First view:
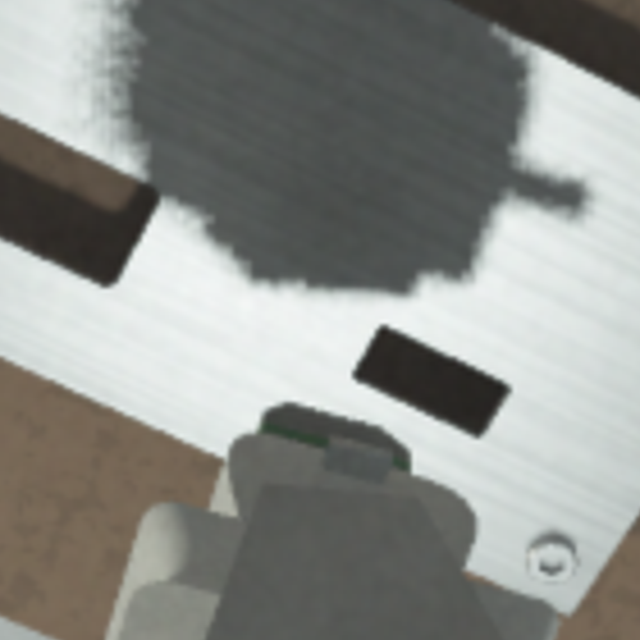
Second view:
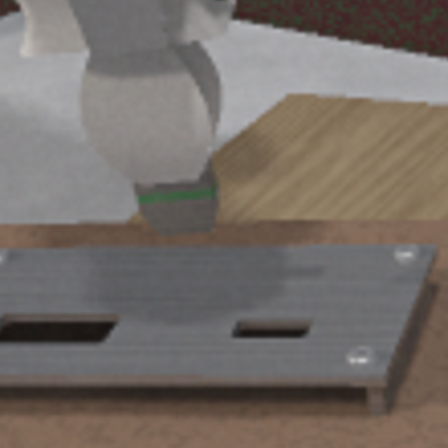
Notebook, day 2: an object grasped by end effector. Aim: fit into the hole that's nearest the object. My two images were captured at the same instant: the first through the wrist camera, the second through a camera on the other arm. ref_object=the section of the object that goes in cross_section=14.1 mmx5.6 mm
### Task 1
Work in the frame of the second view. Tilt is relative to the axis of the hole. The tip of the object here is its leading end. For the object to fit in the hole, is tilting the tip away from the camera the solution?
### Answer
No
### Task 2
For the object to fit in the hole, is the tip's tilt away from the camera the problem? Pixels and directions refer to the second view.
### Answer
Yes
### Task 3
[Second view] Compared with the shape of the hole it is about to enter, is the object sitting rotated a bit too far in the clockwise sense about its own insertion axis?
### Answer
No
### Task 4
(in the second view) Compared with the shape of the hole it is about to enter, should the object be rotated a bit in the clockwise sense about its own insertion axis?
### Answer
Yes
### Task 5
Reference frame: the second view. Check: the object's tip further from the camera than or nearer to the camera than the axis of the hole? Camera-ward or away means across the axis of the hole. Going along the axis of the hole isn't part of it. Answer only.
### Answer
further
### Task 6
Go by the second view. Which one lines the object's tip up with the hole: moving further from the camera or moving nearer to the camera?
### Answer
nearer
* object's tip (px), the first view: (329, 430)
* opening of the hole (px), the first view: (431, 382)
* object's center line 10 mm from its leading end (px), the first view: (327, 484)
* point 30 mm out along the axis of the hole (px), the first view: (442, 525)
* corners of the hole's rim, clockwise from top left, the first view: (380, 321), (515, 386), (481, 441), (347, 378)
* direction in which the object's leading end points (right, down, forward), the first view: [0.02, -0.54, 0.84]
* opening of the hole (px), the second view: (271, 328)
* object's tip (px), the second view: (188, 229)
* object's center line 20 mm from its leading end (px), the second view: (159, 125)
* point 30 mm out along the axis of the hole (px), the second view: (236, 181)
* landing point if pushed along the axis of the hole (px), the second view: (215, 328)
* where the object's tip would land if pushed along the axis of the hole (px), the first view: (329, 336)
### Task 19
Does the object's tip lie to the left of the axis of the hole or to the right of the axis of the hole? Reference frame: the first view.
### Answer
left
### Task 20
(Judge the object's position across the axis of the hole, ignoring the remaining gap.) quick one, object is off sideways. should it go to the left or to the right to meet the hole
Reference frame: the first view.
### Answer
to the right
